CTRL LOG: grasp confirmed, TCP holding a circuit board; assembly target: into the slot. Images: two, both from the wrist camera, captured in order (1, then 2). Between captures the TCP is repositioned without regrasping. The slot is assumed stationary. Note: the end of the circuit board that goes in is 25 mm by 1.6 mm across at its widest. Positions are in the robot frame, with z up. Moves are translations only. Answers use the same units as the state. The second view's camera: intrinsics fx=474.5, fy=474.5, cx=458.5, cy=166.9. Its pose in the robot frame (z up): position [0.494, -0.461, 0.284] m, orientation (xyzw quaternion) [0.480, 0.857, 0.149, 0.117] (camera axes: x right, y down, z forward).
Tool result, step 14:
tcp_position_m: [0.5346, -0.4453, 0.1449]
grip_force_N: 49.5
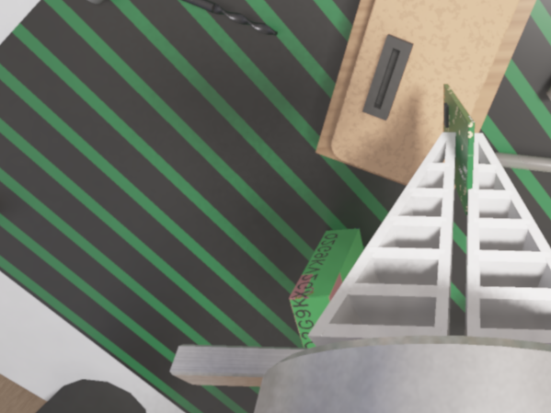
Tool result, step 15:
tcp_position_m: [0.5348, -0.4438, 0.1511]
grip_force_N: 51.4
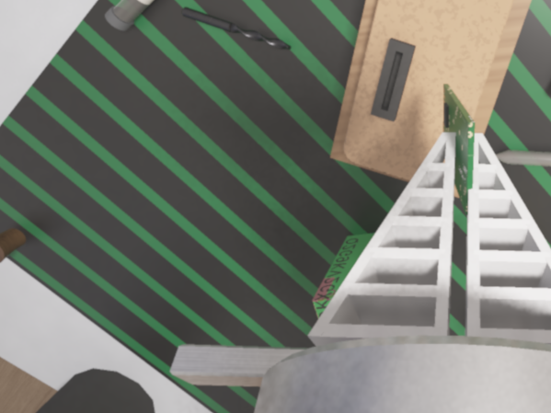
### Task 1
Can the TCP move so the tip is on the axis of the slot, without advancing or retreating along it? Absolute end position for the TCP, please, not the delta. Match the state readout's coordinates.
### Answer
[0.5442, -0.4691, 0.1511]
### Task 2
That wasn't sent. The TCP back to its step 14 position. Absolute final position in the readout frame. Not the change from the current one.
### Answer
[0.5346, -0.4453, 0.1449]
